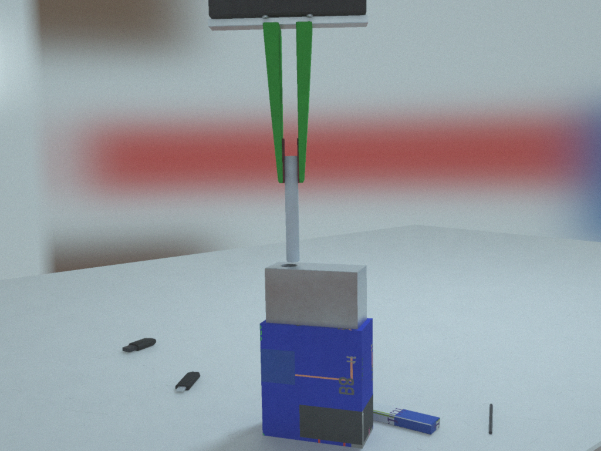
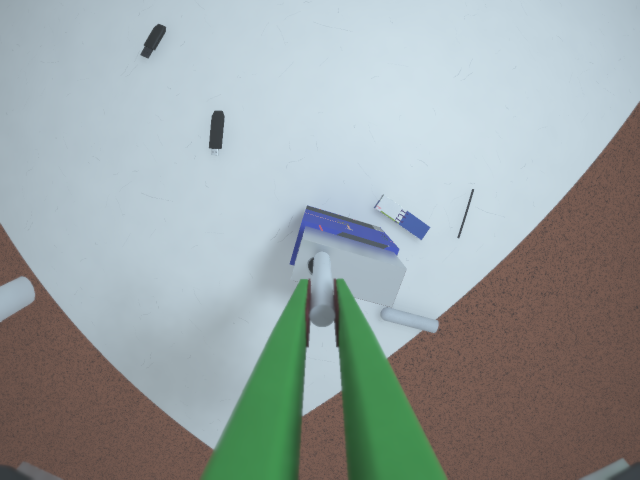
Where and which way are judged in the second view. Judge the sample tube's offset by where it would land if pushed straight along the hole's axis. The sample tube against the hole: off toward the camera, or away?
toward the camera

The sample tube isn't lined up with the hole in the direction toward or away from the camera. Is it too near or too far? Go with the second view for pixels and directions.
Too near

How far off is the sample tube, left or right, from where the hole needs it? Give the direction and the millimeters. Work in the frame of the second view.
3.2 mm right

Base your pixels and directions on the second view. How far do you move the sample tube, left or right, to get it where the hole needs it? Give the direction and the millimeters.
3.2 mm left

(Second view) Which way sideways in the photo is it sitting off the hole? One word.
right
